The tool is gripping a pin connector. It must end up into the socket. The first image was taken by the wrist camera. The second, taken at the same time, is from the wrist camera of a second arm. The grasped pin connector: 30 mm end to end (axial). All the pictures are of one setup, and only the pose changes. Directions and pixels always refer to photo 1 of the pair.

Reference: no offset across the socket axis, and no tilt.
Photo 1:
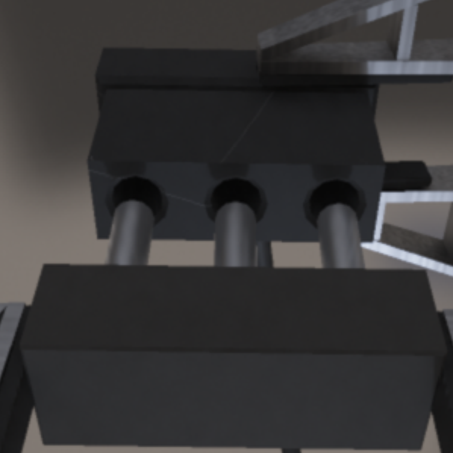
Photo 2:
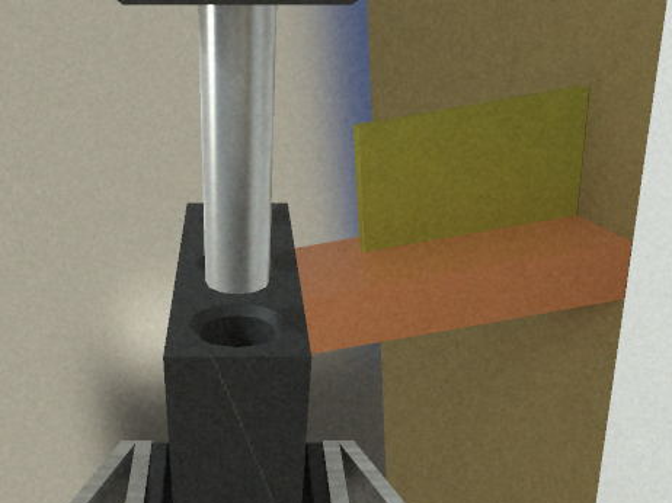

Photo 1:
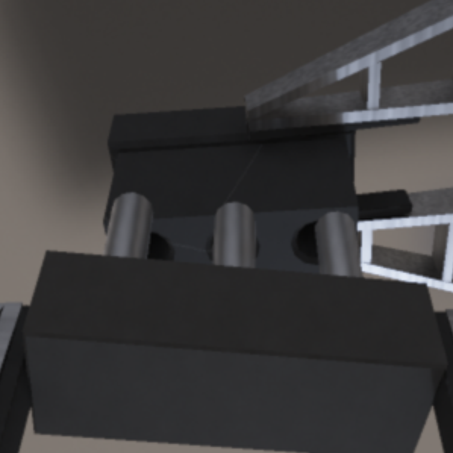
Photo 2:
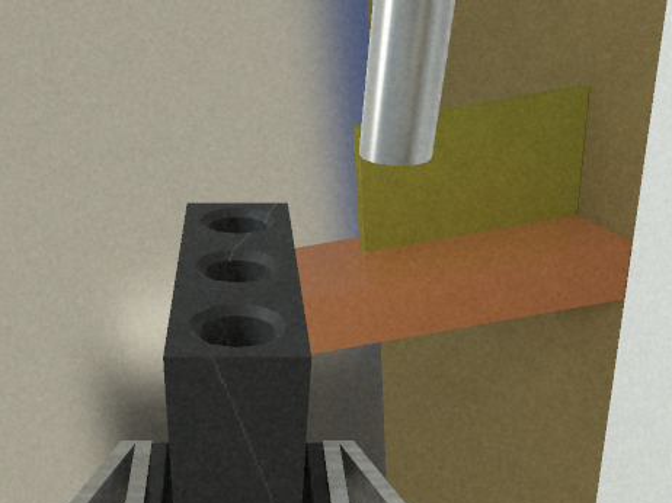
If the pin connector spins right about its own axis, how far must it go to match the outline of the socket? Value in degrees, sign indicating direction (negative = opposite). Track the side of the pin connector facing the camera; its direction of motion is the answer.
-10

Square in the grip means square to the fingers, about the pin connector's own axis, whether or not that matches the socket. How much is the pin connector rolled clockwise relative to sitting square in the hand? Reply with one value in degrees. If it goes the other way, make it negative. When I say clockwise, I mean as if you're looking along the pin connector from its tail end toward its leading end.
5
